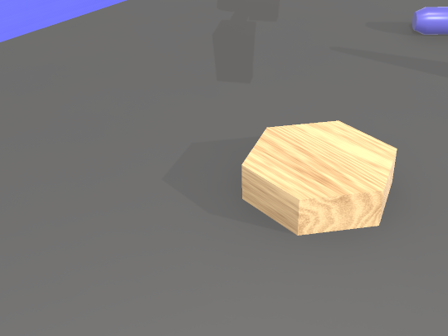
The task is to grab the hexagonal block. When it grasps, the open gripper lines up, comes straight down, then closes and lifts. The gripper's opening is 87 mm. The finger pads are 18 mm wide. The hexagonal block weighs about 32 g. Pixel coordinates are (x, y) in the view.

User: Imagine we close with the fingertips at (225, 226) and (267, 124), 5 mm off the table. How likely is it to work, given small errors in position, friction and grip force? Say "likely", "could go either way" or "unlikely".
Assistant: could go either way
